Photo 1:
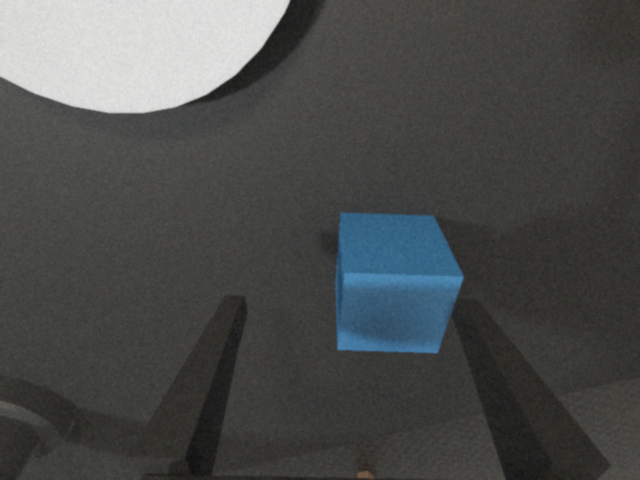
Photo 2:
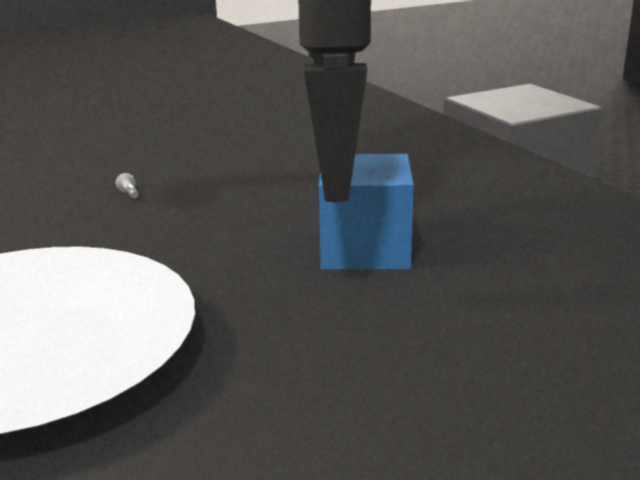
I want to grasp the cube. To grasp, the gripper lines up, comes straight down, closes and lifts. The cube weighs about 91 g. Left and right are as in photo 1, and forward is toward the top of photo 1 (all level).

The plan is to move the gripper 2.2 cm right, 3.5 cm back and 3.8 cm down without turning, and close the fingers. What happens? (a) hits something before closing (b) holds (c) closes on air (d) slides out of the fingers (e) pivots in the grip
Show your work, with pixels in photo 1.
Open fingertips: [309, 300] and [459, 302]
Their height above the table: 1.8 cm
Way in: clear.
The fingers overlap it by 2.9 cm from their tips.
Width at the pads: 4.6 cm
Once gripped, the pads press on it head-on.
Weight: about 91 g
Center of mass: [387, 280], 2.2 cm horizontally from the middle of where it's gripped
The pads can hold that.
Answer: b

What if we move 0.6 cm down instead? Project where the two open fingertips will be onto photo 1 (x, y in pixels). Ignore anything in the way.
[249, 292] and [448, 294]

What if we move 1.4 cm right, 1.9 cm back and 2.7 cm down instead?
[291, 293] and [458, 295]

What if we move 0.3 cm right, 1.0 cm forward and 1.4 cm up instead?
[245, 313] and [482, 316]
